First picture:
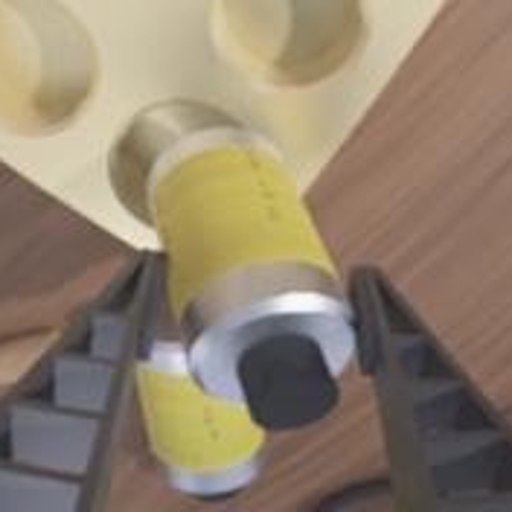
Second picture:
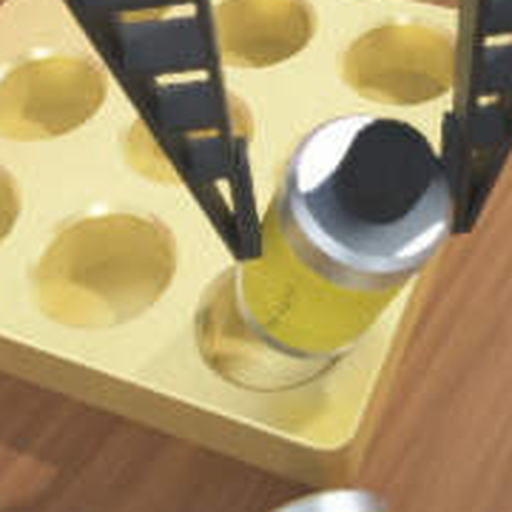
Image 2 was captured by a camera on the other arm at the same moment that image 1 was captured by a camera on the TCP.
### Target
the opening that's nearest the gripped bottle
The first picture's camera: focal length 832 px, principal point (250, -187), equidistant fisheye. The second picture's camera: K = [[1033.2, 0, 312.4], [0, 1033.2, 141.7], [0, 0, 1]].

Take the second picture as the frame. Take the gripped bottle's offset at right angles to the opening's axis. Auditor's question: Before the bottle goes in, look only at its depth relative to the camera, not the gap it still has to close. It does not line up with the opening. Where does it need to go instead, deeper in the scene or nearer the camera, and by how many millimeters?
Nearer the camera, 1.6 mm

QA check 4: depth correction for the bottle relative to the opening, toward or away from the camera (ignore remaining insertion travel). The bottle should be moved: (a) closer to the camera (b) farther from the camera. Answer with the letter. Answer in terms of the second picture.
a

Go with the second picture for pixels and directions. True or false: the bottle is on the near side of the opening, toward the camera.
False

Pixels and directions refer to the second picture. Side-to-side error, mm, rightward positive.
8.5 mm

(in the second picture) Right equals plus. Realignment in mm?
-8.5 mm

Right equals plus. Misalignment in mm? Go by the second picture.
8.5 mm

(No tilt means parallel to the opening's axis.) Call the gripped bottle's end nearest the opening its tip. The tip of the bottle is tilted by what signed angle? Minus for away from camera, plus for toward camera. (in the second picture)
-14°

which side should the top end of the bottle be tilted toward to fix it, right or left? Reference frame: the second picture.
left

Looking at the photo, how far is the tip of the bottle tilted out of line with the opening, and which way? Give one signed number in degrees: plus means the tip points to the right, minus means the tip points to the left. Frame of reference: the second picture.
-15°
